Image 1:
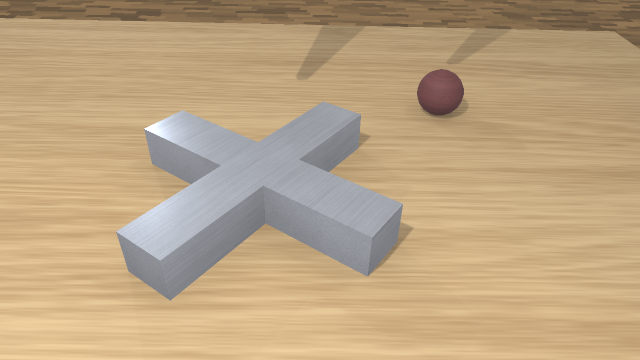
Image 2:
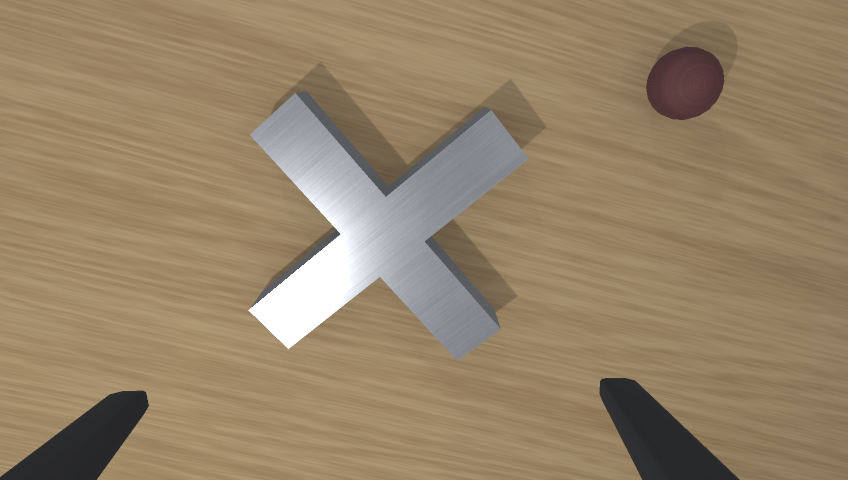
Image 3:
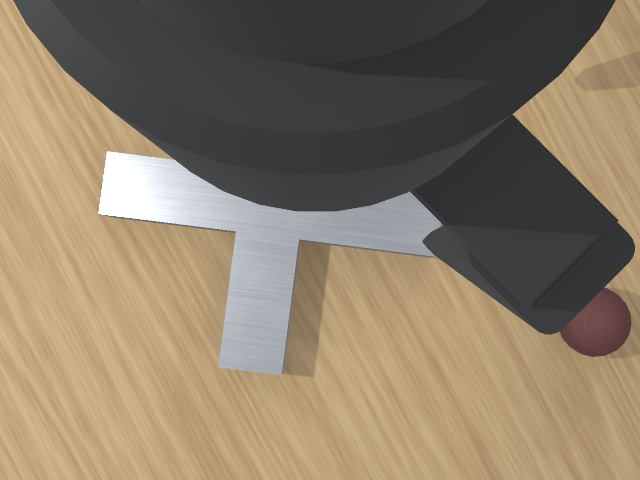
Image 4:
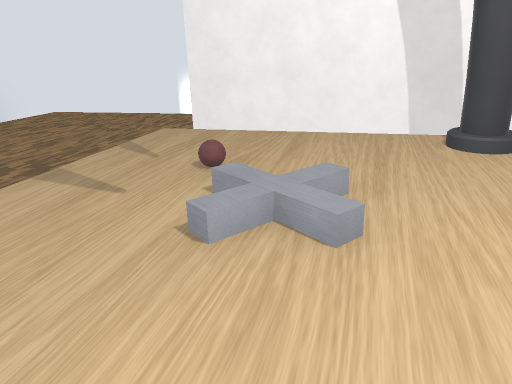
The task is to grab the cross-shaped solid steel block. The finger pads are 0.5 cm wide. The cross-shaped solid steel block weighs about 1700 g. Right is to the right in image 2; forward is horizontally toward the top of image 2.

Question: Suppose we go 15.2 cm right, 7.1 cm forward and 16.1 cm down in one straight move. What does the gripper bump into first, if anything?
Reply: Nothing
